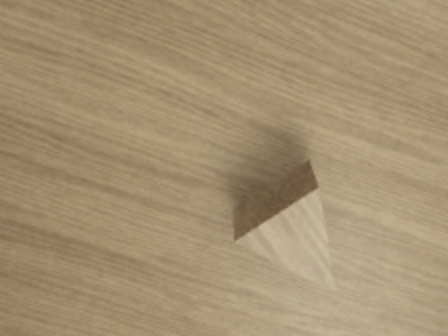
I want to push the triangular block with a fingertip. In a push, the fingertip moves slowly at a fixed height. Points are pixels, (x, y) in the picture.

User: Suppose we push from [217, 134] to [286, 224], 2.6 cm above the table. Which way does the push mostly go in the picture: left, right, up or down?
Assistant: down

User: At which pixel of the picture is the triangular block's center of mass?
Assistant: [293, 225]

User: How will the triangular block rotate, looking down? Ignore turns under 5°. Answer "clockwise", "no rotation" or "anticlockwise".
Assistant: no rotation
